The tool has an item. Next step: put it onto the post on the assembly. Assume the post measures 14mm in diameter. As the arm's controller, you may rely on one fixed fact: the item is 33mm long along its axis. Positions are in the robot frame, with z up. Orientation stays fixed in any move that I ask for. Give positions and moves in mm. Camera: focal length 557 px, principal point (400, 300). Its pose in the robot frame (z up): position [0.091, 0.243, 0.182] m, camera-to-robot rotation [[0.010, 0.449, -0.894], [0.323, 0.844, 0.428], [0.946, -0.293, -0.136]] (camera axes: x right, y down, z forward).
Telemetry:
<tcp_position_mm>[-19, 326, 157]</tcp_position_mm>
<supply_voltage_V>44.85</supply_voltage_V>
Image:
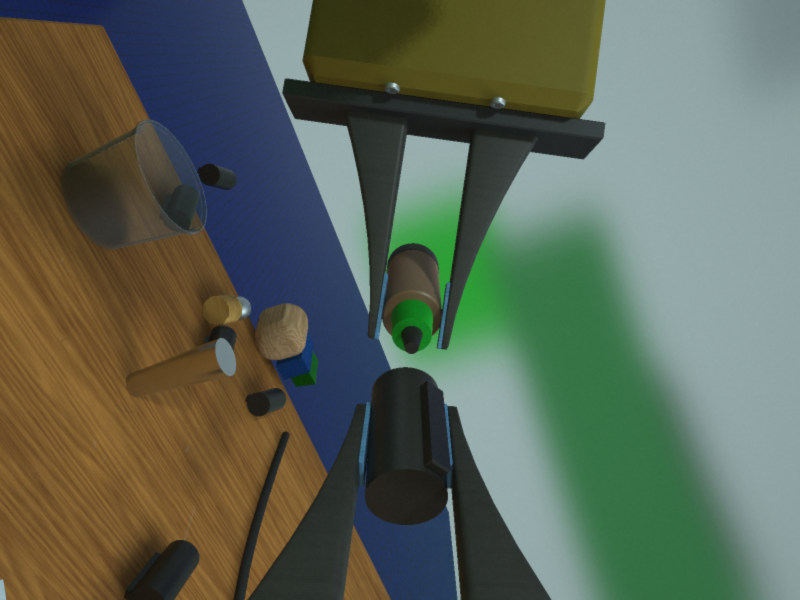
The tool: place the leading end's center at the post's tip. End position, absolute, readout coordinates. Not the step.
[-46, 330, 158]
